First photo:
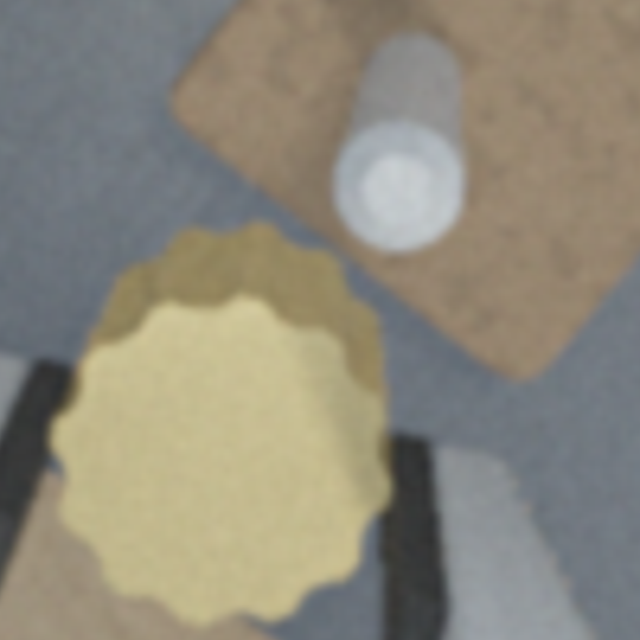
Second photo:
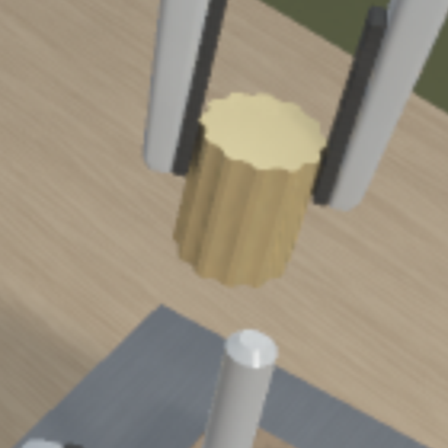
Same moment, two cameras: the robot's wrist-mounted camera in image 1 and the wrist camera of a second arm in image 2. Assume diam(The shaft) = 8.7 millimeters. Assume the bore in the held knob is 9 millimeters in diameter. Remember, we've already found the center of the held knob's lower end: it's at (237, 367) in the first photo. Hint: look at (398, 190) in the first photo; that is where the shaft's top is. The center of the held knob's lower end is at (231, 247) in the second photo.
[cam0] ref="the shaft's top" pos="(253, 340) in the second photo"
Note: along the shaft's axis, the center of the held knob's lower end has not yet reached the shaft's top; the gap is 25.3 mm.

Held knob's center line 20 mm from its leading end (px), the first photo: (222, 458)
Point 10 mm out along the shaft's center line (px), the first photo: (394, 216)
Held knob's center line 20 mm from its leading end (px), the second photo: (262, 136)
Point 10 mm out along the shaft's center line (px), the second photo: (264, 295)
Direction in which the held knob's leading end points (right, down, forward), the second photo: [-0.17, 0.68, 0.72]
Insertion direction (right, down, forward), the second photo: [-0.13, 0.69, 0.72]
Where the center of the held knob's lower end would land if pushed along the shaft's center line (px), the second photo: (205, 366)
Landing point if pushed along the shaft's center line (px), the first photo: (266, 283)

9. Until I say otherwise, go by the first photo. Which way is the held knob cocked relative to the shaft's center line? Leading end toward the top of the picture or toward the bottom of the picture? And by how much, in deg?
Up, 1°

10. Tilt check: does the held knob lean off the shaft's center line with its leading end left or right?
Left

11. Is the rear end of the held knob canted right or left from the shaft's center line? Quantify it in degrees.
Right, 2°

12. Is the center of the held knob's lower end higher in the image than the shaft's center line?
No

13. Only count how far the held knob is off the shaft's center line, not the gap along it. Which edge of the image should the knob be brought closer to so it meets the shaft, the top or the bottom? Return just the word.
top
